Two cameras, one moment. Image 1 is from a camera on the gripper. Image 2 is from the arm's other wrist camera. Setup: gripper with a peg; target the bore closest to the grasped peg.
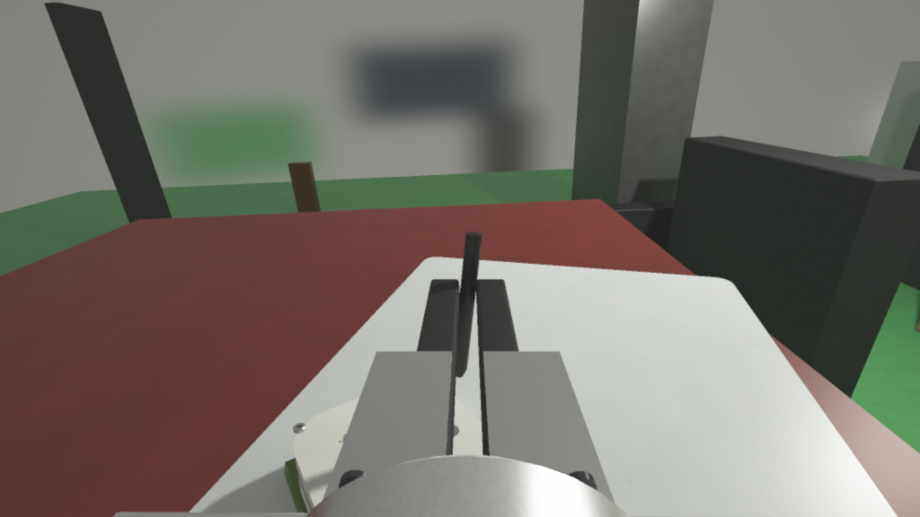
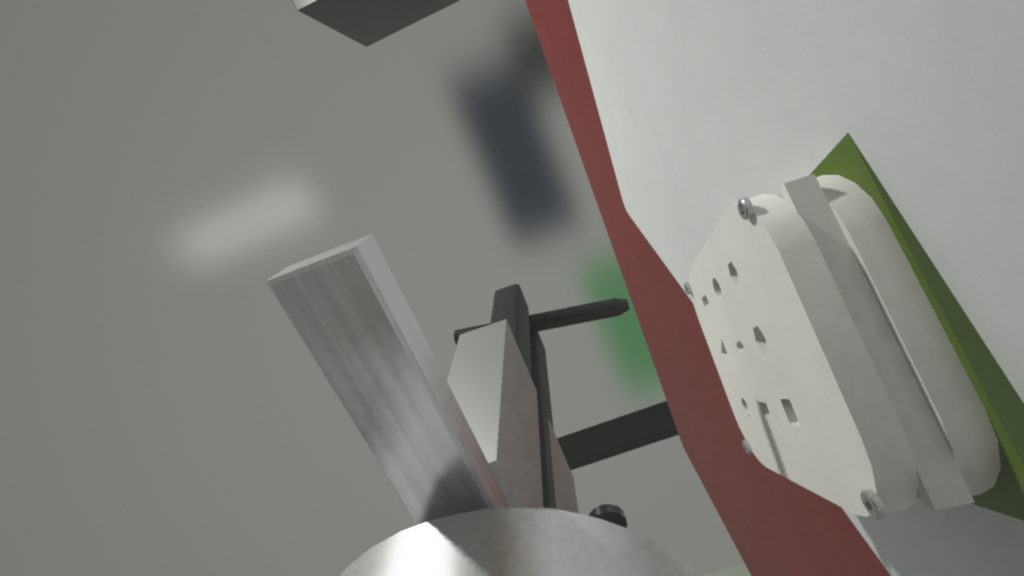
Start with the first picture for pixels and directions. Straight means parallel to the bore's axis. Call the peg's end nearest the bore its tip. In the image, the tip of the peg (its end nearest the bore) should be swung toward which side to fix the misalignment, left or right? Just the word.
right
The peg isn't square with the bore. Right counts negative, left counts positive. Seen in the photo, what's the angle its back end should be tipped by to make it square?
4°
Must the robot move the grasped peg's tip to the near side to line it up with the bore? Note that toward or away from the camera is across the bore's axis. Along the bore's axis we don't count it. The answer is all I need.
Yes
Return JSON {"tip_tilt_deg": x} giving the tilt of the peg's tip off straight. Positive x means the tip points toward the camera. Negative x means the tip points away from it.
{"tip_tilt_deg": 3}
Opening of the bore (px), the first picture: [451, 430]
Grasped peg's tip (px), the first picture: [458, 375]
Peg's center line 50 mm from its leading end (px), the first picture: [470, 267]
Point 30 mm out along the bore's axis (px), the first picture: [451, 376]
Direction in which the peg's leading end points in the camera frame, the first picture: [-0.09, 0.95, 0.30]
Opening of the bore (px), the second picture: [717, 288]
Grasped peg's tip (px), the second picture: [628, 304]
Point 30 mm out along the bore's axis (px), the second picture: [630, 313]
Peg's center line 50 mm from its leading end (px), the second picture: [492, 331]
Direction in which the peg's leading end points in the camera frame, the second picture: [0.96, -0.21, -0.17]
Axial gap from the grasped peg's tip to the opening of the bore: 29.9 mm
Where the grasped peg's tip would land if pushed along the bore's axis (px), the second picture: [714, 279]
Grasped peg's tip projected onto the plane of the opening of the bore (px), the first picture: [457, 429]
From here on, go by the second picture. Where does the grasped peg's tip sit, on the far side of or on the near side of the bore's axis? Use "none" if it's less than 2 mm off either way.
none
